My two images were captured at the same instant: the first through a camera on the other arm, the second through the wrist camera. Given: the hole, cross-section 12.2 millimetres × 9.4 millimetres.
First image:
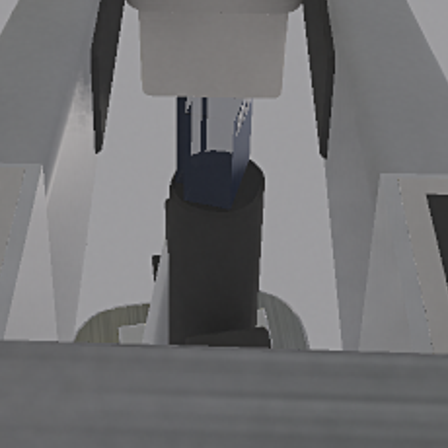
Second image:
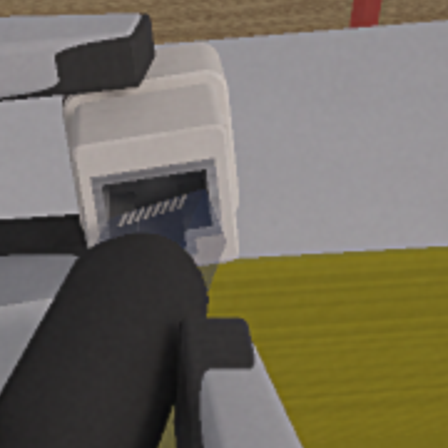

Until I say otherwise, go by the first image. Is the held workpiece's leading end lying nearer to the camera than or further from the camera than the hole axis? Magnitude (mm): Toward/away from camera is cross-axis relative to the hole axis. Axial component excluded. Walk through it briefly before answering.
The first image: leading end at (220, 92), hole at (212, 46)
The second image: leading end at (167, 229), hole at (157, 205)
Let g be the gap along the axis, d the offset away from the first image's camera, and s the offset to the right in the first image
s ≈ 1.2 mm
In the first image it looks 6.3 mm out along the axis: 0.69 g - 0.73 d = 6.3
In the second image it looks 0.9 mm across the axis (right is positive): 1.0 d - 0.03 s = 0.9
Solving: g = 10.1 mm, d = 0.9 mm
So: 0.9 mm further
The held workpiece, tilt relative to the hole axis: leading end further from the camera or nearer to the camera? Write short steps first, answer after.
Leading end at (220, 92)
30 mm back along its center line: (215, 259)
If it were straight, that would be at (217, 220)
The difference has a component of 42.1 px nearer to the camera
At about 5.73 px/mm, that's 42.1 / 5.73 = 7.3 mm
Its back end leans asin(7.3 / 30) = 14° that way, so its leading end points further from the camera
So: further
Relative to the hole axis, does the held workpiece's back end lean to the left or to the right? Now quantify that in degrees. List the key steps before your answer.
Leading end at (220, 92)
30 mm back along its center line: (215, 259)
If it were straight, that would be at (217, 220)
The difference has a component of 1.3 px to the left
At about 6.59 px/mm, that's 1.3 / 6.59 = 0.2 mm
Its back end leans asin(0.2 / 30) = 0° that way
So: 0°
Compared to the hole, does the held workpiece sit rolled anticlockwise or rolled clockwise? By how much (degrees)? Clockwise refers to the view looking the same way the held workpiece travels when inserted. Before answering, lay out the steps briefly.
Across its leading end, its midline runs from (189, 87) to (252, 98)
Matched to the hole, that would run from (188, 92) to (252, 93)
So it's rolled about 15° anticlockwise
So: 15° anticlockwise
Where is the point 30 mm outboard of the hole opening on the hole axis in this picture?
(210, 186)
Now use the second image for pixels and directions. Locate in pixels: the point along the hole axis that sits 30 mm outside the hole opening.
(169, 320)
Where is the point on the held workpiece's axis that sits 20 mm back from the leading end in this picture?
(127, 314)
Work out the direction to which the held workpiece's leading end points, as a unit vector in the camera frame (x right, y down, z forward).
[0.28, -0.54, 0.79]
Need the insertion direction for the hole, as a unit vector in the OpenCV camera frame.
[0.04, -0.52, 0.86]
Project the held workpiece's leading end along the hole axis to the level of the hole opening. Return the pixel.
(163, 195)
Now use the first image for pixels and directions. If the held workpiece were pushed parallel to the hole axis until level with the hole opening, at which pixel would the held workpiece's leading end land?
(221, 41)
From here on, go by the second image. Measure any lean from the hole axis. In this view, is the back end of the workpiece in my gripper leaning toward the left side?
Yes
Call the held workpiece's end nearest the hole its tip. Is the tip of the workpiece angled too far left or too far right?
Too far right
